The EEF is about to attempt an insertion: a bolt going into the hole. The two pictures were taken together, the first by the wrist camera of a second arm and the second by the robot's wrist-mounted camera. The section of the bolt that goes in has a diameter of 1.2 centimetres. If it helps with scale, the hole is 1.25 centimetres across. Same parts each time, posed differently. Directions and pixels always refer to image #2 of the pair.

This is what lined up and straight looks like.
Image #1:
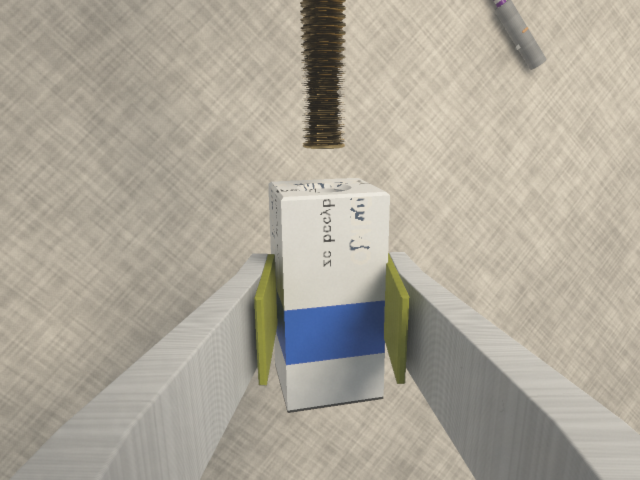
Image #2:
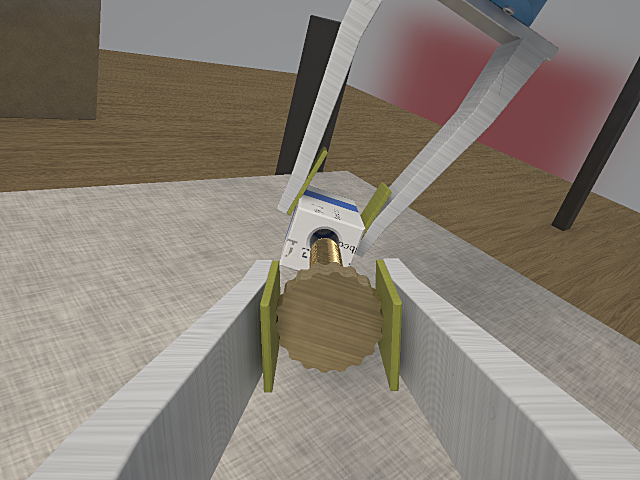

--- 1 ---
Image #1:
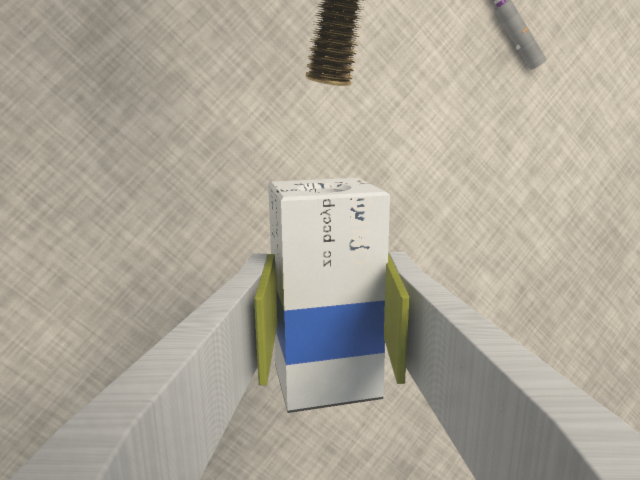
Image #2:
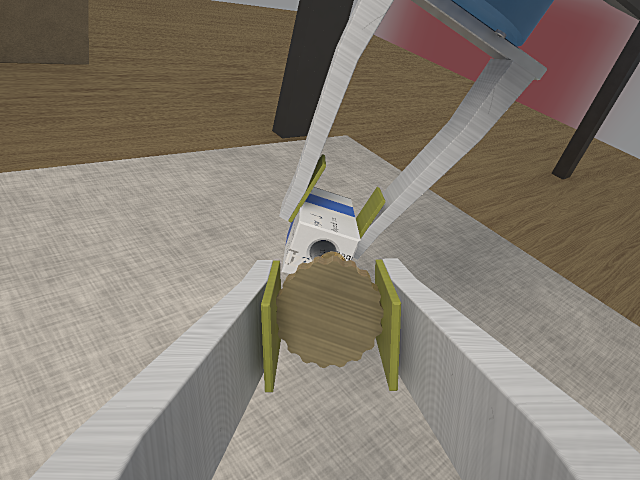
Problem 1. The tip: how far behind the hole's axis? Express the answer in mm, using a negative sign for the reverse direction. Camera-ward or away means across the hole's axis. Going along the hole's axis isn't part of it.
-7.0

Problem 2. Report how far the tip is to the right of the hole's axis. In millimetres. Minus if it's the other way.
+3.5

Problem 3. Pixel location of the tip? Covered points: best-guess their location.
(332, 265)

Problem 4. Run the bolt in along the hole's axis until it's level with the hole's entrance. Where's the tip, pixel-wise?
(330, 239)

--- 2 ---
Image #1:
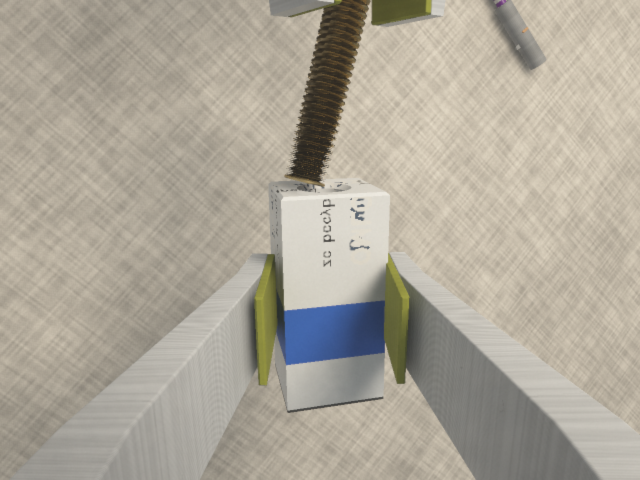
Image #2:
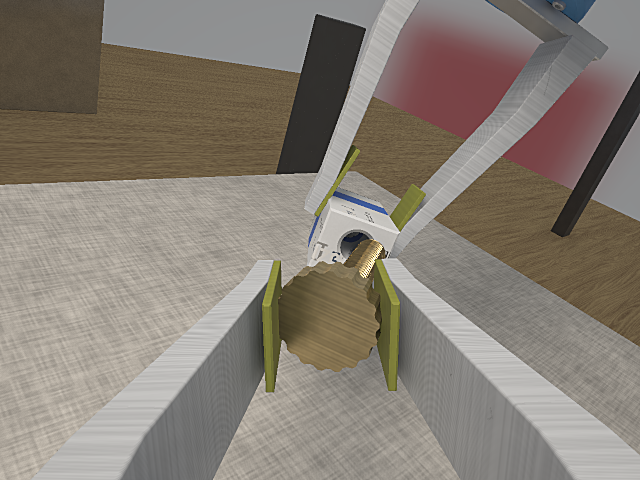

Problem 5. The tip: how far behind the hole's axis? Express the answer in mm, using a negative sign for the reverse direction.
+3.2

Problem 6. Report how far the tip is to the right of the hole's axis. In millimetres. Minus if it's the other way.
+4.7

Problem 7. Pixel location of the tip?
(370, 253)

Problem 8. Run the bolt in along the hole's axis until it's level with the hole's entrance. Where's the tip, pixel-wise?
(370, 252)
